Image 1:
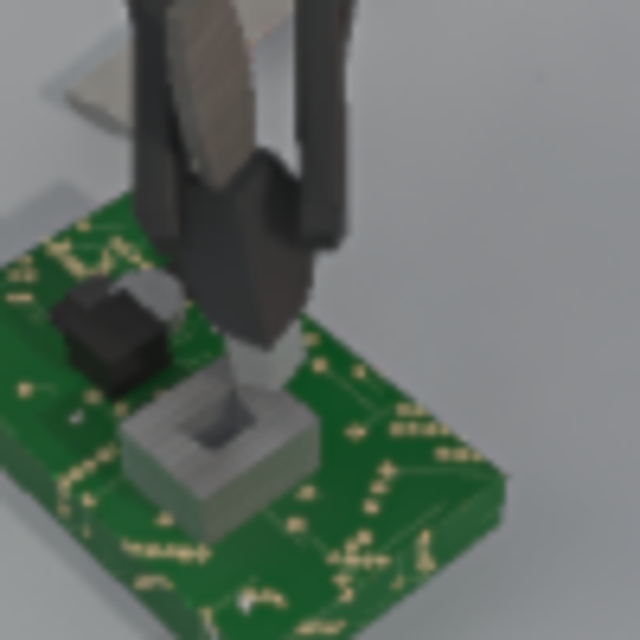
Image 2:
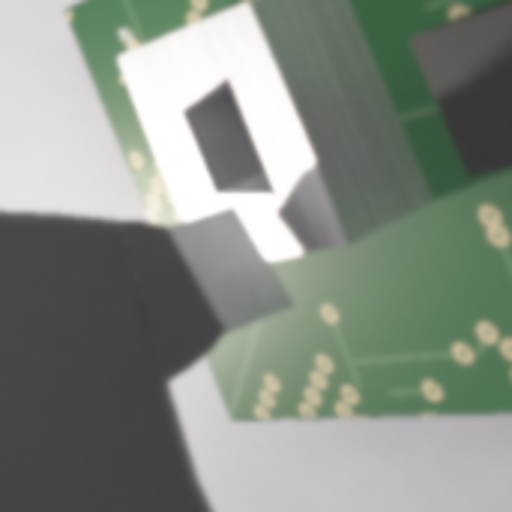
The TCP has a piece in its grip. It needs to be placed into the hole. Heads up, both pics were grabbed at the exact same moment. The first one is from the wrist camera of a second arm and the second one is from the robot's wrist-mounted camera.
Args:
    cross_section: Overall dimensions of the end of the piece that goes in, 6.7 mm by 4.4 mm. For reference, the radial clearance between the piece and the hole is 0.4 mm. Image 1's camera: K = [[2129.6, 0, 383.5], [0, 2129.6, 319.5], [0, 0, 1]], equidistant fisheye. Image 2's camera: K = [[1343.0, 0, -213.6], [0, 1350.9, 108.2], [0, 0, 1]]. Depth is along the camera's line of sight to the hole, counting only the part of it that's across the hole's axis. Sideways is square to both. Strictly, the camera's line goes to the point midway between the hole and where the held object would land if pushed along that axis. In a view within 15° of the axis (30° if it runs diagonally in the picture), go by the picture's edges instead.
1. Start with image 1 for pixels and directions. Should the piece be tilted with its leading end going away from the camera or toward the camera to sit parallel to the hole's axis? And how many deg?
Away, 1°
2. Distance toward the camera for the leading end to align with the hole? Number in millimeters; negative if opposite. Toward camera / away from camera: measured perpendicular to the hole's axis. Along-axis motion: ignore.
5
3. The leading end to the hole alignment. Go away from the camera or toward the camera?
Toward
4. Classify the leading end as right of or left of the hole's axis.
Right
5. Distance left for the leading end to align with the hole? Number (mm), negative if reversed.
5
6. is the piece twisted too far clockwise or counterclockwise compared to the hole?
counterclockwise
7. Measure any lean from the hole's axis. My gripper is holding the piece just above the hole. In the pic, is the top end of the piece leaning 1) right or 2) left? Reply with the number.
2
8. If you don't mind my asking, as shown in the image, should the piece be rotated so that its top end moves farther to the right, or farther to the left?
Its top end should move 8° farther to the right.
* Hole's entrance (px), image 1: (219, 422)
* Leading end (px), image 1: (273, 367)
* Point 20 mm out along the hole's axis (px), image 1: (213, 277)
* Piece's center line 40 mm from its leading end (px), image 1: (205, 47)
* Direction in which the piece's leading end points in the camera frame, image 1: [0.11, 0.68, 0.72]
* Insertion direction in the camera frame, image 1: [-0.03, 0.68, 0.74]
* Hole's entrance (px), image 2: (224, 144)
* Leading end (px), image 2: (241, 268)
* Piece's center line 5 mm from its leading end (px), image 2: (185, 289)
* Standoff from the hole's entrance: 3 mm
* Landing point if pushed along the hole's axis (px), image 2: (270, 254)
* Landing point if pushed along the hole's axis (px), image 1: (274, 384)
